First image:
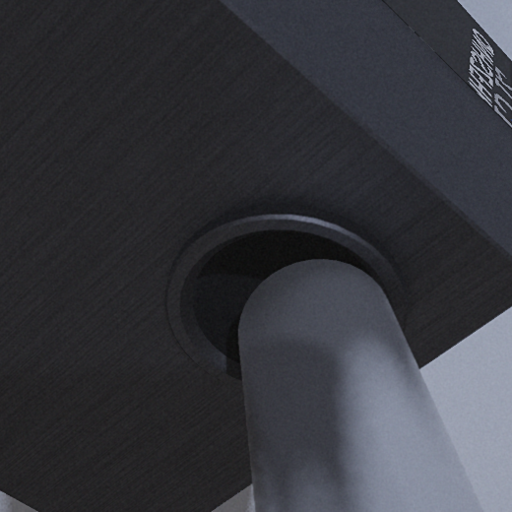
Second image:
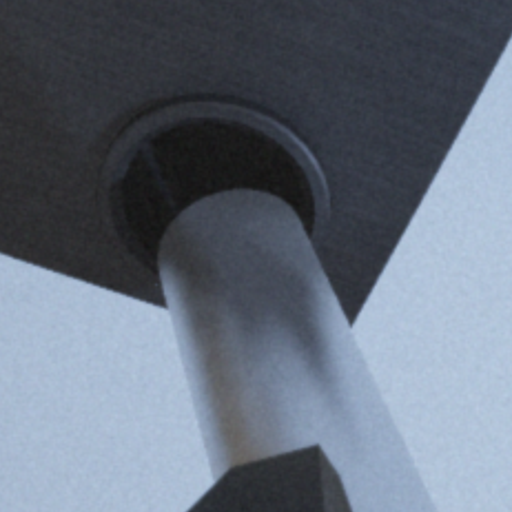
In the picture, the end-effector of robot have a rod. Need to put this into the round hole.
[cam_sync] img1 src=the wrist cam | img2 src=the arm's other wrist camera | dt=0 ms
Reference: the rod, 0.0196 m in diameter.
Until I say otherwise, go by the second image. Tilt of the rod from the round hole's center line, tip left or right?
Left
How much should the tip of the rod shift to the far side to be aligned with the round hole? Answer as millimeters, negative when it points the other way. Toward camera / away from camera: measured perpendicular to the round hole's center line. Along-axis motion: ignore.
-2.6
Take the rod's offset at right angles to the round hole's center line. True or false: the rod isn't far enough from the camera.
False
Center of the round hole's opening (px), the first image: x=286, y=315
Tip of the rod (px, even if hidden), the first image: x=314, y=323
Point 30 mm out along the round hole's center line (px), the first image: x=259, y=503
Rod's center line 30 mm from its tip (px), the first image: x=350, y=457
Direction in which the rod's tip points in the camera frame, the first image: [-0.20, -0.34, 0.92]
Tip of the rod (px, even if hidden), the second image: x=228, y=242
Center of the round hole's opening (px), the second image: x=211, y=210
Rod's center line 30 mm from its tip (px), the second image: x=289, y=412
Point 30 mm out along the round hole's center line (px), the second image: x=176, y=366
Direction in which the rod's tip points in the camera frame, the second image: [-0.31, -0.61, 0.73]
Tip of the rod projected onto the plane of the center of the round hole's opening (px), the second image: x=230, y=231
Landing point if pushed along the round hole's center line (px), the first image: x=316, y=310
